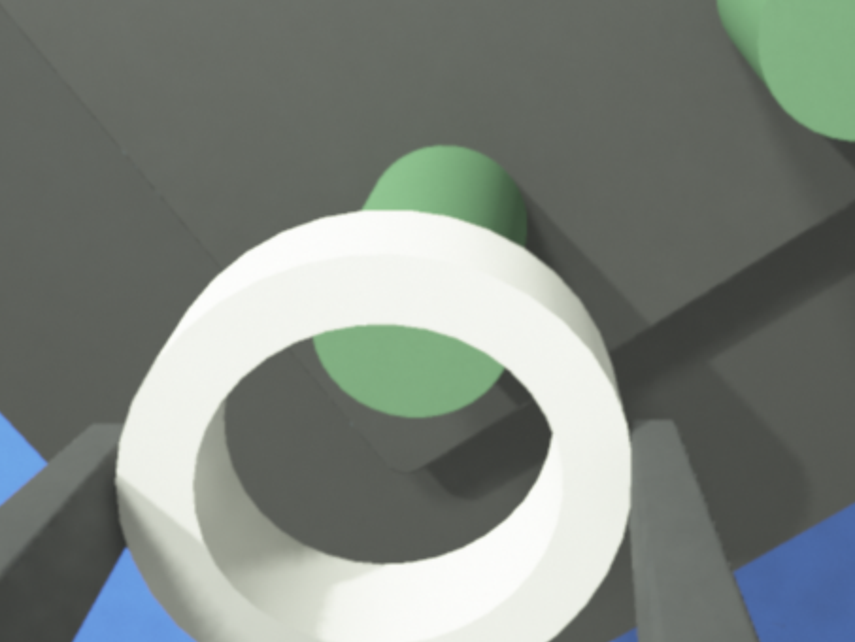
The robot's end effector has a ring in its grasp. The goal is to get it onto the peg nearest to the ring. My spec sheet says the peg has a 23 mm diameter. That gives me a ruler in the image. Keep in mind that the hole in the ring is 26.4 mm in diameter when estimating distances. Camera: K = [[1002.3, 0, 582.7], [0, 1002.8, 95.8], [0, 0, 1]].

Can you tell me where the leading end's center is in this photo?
(392,424)

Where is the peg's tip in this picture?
(412,327)

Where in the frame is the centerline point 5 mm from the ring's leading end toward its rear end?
(386,460)

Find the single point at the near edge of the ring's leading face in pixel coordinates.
(457,218)

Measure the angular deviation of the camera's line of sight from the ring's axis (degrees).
32

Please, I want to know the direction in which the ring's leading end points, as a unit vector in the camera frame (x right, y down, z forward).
[-0.09, -0.23, 0.97]

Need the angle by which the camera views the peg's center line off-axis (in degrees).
29

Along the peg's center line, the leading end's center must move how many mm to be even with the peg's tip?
31.7 mm

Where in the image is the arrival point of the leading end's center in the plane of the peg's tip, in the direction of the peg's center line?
(442,262)

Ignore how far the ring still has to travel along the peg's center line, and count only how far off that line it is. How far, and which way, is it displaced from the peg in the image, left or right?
0.9 mm right

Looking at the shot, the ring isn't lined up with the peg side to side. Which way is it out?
Right

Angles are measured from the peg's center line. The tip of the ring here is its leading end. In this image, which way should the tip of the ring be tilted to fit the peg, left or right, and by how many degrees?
Right, 4 degrees

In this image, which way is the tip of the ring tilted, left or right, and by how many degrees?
Left, 4 degrees

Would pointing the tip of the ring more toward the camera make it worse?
No

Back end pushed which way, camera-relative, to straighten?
Away from the camera.

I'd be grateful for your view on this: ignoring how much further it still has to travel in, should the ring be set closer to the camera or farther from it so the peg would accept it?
farther

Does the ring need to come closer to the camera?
No.

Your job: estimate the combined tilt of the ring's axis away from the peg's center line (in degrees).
5
